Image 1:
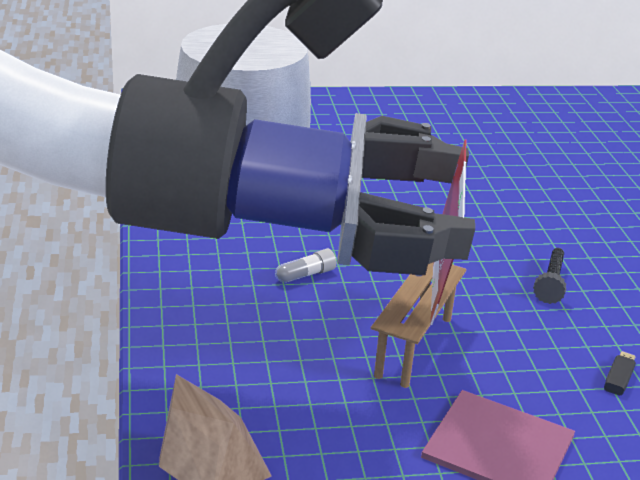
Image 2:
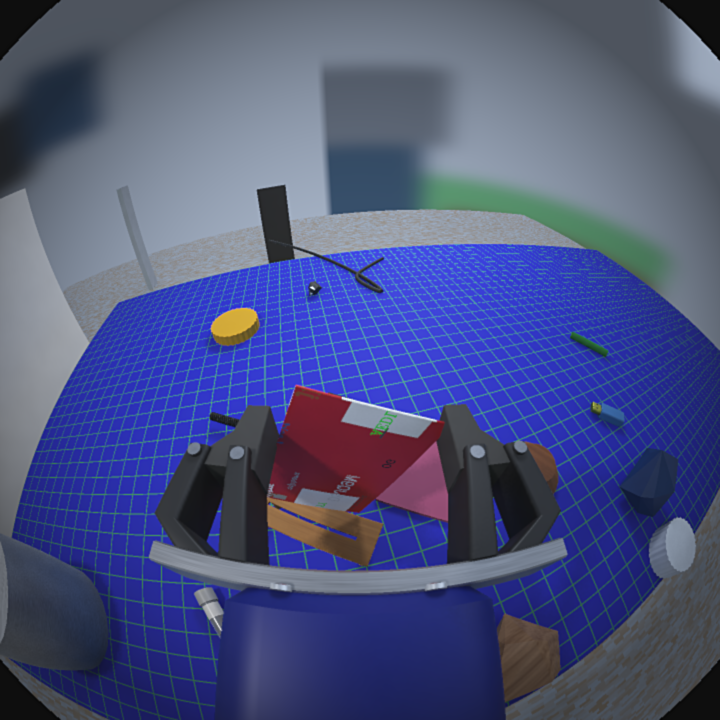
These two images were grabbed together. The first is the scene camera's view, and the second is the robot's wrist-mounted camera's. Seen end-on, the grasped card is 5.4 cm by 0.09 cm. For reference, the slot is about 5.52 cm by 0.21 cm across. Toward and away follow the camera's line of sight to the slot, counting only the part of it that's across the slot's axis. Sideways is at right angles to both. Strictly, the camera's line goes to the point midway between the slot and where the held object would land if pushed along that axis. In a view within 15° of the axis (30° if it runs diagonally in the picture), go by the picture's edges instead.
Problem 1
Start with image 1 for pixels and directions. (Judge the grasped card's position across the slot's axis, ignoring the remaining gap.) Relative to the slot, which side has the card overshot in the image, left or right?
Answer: Right
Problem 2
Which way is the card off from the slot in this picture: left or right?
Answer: right
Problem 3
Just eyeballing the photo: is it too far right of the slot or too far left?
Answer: It's too far right.
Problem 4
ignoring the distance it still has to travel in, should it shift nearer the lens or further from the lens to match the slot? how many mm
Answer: further from the lens, 2.1 mm
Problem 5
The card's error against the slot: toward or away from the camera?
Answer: Toward
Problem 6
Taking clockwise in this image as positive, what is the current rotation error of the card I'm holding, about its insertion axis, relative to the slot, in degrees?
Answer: -21°
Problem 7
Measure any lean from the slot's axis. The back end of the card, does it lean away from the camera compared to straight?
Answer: No
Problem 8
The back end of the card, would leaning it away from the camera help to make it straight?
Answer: Yes
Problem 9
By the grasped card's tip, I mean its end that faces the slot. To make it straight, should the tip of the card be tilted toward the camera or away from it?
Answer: The tip should be tilted 23° toward the camera.
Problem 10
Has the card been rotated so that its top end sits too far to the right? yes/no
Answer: yes
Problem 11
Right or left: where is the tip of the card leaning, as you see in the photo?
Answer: left
